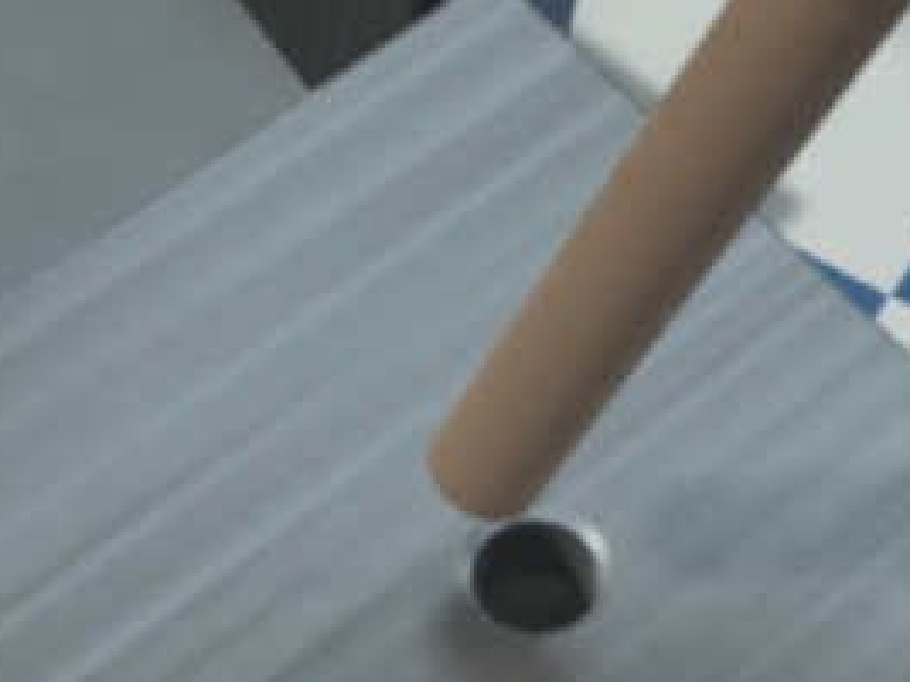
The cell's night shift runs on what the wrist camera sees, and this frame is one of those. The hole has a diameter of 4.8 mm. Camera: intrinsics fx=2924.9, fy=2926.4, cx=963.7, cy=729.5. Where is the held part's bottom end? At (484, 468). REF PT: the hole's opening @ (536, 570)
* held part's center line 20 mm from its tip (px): (716, 144)
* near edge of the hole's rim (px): (534, 627)
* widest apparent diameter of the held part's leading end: 122 px
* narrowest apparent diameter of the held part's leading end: 96 px
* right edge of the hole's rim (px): (601, 573)
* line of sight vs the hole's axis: 28°
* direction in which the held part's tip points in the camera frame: [-0.47, 0.41, 0.78]
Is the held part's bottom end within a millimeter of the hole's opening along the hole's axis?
no
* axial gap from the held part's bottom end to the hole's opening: 5.6 mm
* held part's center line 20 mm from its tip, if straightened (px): (494, 122)
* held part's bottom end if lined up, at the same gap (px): (540, 495)
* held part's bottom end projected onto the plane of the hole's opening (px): (482, 545)
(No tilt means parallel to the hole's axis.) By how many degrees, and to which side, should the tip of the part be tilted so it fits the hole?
19° to the right
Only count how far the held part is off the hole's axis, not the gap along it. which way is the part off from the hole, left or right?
left
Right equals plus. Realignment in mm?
2.0 mm
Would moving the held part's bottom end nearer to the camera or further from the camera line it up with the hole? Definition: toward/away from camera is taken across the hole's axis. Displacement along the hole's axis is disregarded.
nearer
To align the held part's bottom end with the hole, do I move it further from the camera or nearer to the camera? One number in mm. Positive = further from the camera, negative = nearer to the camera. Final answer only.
-0.9
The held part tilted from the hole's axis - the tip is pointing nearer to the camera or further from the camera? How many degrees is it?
nearer, 2°
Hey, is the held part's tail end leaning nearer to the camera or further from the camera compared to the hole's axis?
further
